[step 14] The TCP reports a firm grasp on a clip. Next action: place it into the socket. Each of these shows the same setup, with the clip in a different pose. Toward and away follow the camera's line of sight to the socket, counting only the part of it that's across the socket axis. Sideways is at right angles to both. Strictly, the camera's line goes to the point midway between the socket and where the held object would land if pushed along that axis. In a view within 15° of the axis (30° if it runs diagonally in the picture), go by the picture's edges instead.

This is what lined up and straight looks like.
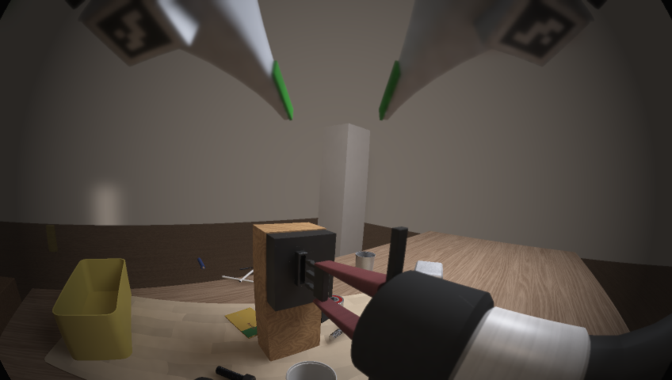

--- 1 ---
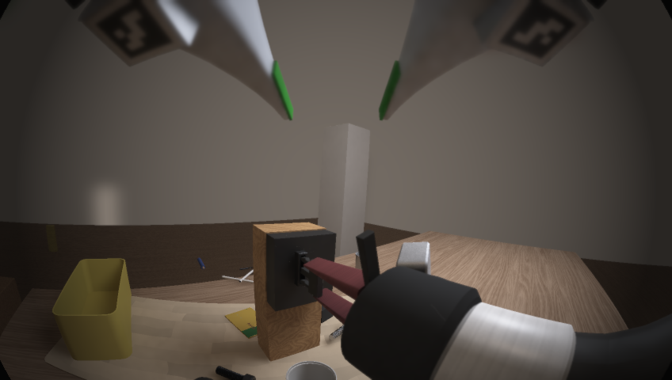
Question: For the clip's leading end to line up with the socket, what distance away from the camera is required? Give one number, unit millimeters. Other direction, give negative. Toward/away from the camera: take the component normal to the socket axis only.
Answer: 0.1

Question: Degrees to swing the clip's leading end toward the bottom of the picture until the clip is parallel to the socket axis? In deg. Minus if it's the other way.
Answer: 0
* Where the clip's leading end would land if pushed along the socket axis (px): (302, 269)
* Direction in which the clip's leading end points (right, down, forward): [-0.62, -0.07, 0.79]
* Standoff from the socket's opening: 0.2 mm

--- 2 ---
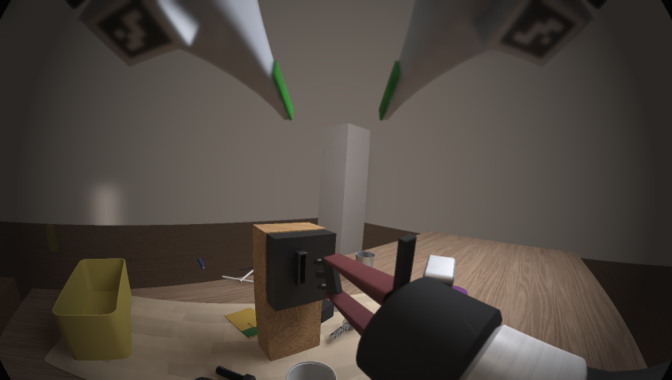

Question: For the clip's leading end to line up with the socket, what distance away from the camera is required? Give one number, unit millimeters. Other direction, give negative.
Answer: -6.6

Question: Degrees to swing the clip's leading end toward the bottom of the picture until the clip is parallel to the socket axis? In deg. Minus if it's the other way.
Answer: -16
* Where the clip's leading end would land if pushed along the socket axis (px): (309, 269)
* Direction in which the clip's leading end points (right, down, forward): [-0.59, 0.28, 0.75]
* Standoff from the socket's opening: 16.0 mm

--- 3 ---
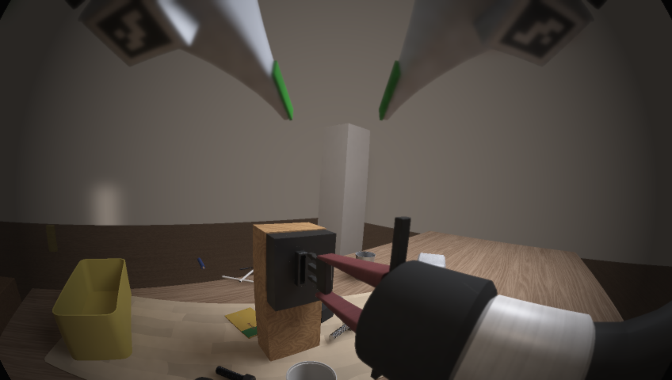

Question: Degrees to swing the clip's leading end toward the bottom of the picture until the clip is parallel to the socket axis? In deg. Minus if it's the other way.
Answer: 2
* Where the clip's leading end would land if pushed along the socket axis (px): (305, 263)
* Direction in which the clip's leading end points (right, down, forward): [-0.61, -0.10, 0.78]
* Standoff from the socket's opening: 8.9 mm

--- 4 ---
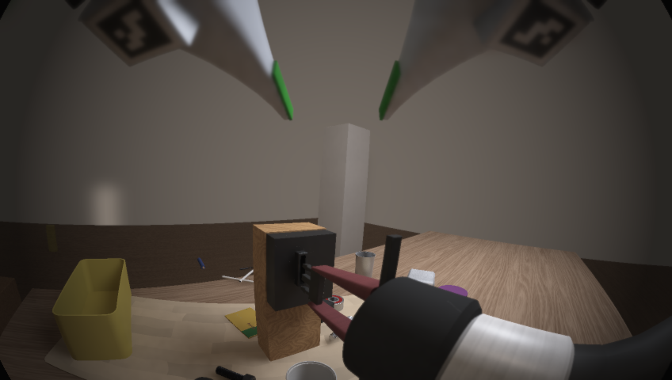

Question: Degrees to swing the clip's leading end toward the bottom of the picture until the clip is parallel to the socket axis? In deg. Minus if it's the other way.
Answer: 0
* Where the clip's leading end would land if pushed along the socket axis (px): (302, 275)
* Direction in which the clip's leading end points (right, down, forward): [-0.62, -0.07, 0.79]
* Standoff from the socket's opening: 2.7 mm

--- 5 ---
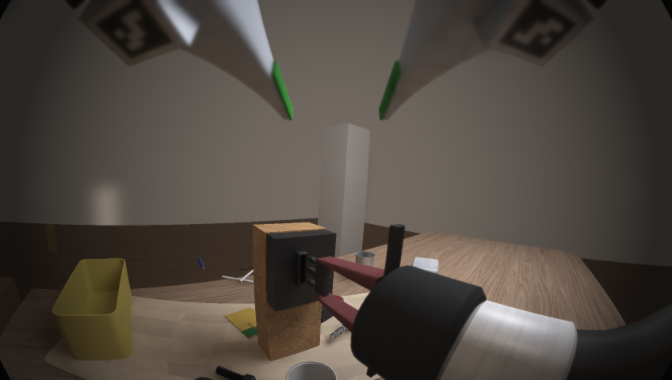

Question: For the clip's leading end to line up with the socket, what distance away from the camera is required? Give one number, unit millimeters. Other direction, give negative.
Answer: -5.3

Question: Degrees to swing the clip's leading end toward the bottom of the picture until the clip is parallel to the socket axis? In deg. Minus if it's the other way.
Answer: -2
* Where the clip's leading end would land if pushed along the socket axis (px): (308, 269)
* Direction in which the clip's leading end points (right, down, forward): [-0.62, -0.03, 0.79]
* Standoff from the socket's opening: 1.6 mm

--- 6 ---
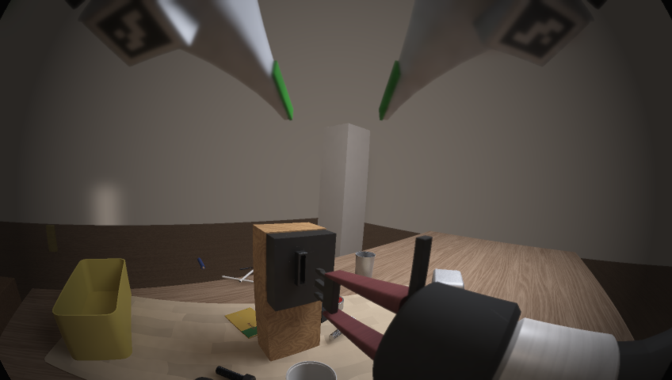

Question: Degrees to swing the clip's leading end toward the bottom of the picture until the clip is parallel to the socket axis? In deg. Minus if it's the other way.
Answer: 3
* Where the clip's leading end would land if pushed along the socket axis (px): (301, 271)
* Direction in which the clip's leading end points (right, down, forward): [-0.57, -0.09, 0.82]
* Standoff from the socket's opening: 28.6 mm

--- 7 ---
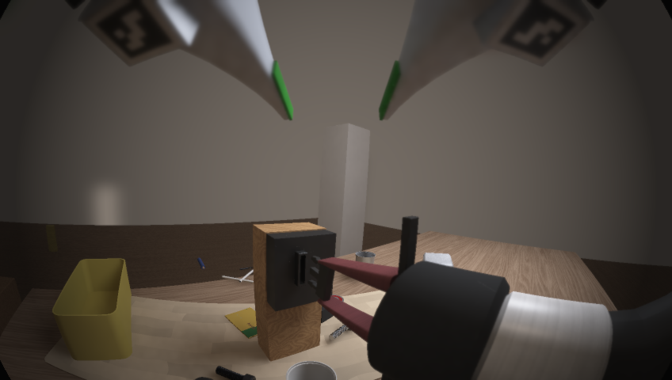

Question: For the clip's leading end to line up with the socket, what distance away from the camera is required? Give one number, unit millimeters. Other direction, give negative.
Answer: 4.6

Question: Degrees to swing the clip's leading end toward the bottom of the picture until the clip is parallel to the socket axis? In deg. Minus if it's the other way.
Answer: 4
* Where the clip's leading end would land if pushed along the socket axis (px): (302, 264)
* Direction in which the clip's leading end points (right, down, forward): [-0.56, -0.11, 0.82]
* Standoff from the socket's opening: 18.0 mm
